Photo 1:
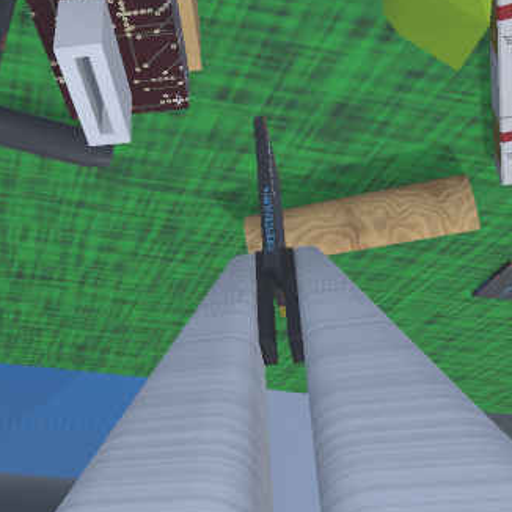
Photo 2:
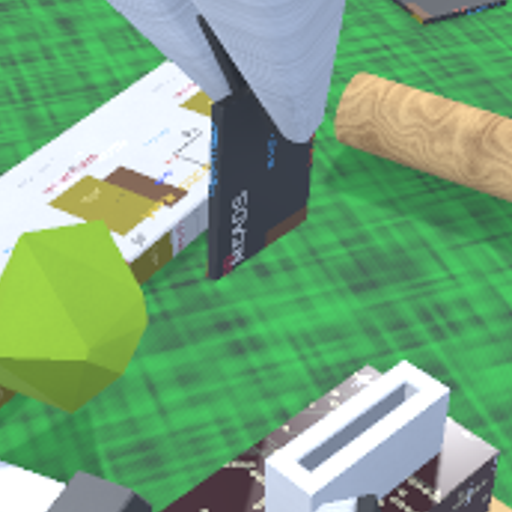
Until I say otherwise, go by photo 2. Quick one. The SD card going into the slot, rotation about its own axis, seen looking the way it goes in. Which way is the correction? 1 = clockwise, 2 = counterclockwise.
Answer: 1

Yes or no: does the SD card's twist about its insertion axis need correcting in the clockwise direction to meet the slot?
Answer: Yes

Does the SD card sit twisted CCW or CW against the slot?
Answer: It sits twisted 6° CCW.

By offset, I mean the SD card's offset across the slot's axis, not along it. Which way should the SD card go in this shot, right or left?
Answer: It should go right.

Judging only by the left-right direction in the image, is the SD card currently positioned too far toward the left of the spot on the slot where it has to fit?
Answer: Yes

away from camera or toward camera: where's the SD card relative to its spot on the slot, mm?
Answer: away from camera, 32 mm

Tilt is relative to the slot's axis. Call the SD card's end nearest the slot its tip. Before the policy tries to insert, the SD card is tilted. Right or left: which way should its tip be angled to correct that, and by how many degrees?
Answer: Right, 3 degrees
